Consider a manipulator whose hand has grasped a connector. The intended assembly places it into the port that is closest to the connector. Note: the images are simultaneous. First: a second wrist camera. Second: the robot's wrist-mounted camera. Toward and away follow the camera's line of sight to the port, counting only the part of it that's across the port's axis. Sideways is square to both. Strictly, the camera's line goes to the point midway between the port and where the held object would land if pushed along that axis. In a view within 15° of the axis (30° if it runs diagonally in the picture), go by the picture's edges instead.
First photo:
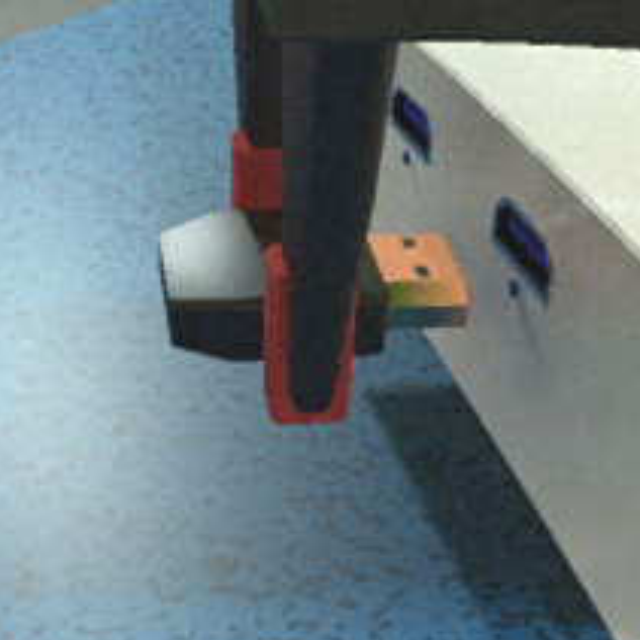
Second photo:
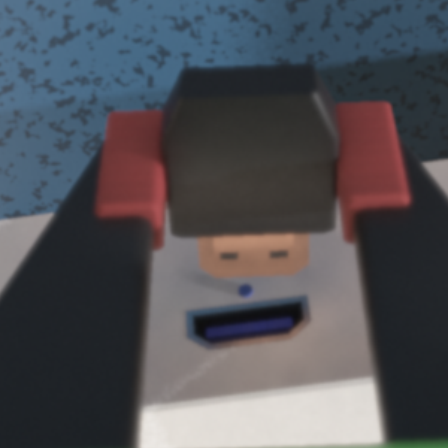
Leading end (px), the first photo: [453, 274]

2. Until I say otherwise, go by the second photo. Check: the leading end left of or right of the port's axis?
Right

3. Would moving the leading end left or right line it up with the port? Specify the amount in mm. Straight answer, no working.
Left, 2.1 mm

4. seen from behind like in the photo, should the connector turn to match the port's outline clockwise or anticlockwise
anticlockwise

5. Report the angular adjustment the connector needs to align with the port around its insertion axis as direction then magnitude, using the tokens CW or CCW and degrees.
CCW 3
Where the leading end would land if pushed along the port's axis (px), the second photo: [260, 296]
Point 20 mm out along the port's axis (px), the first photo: [335, 253]
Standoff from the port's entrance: 6.5 mm

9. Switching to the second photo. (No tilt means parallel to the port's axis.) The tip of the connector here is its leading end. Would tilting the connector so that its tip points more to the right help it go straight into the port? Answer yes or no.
yes
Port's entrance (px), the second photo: [248, 323]
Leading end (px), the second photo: [254, 264]
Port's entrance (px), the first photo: [522, 244]
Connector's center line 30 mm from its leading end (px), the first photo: [164, 288]

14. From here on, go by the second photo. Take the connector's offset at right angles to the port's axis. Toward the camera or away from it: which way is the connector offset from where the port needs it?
Away

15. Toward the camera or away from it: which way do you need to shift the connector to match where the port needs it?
Toward
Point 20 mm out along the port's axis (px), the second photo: [228, 218]
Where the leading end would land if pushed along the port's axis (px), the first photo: [510, 271]

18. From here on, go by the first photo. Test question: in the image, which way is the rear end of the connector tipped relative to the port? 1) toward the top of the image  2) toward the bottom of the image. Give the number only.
1

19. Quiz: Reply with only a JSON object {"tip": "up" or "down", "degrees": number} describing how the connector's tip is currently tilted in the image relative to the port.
{"tip": "down", "degrees": 2}

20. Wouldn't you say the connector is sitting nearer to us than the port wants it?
No

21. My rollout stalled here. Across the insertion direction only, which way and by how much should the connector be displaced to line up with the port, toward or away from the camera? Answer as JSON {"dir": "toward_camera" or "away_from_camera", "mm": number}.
{"dir": "toward_camera", "mm": 3.6}
